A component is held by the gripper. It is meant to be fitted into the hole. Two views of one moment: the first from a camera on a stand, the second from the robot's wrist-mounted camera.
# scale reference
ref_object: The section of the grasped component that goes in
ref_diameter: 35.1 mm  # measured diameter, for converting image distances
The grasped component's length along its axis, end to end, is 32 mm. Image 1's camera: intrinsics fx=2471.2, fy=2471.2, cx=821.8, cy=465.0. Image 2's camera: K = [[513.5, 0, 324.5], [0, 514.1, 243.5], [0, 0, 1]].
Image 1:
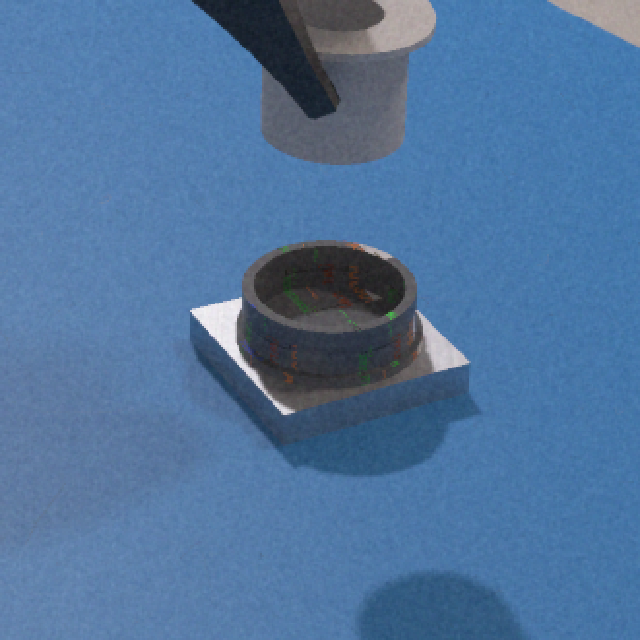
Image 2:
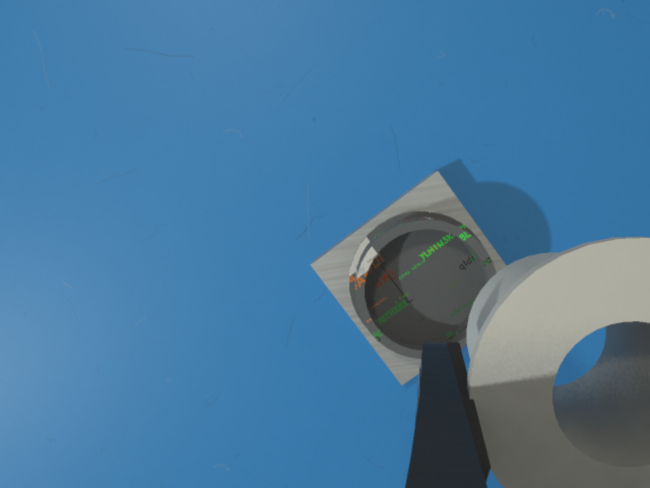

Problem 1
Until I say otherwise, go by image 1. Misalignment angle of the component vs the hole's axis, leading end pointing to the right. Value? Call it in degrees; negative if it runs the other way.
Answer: -1.1
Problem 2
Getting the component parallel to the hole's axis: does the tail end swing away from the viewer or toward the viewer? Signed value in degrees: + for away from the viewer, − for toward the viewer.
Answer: -1.2
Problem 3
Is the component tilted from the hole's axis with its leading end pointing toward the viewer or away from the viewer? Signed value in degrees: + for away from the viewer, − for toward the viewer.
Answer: -1.2
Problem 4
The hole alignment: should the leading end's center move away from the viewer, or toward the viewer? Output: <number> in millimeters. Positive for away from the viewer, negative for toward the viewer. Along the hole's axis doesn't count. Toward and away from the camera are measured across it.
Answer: 17.7
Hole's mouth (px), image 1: (330, 285)
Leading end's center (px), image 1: (333, 130)
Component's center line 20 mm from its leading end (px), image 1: (335, 57)
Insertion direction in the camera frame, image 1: [-0.13, 0.81, 0.58]
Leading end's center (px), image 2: (550, 334)
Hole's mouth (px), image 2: (426, 290)
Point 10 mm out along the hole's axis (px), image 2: (431, 297)
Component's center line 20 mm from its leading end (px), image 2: (593, 367)
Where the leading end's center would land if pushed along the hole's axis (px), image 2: (481, 282)
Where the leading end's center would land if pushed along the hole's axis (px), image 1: (330, 321)
